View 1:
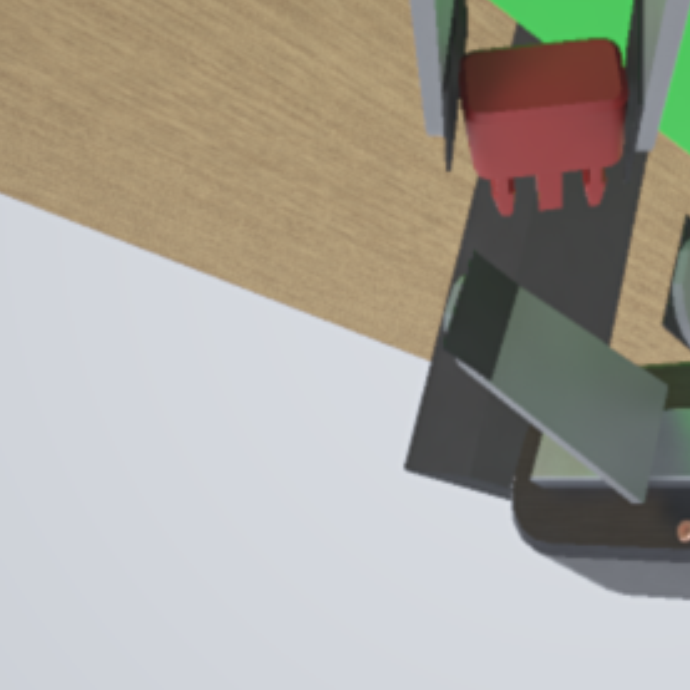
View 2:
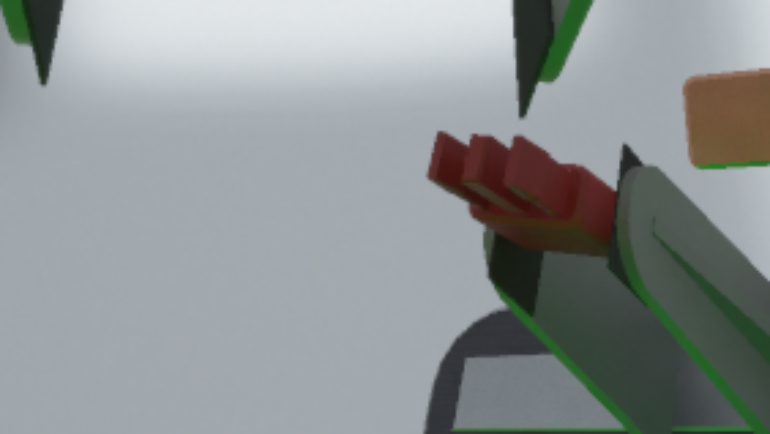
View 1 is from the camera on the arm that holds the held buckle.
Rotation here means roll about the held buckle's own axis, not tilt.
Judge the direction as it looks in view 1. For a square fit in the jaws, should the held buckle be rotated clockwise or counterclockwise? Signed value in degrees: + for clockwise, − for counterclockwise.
10

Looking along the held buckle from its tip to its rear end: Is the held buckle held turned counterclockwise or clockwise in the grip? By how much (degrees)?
clockwise, 10°

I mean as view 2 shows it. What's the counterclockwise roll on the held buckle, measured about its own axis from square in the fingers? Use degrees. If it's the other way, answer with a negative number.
-10
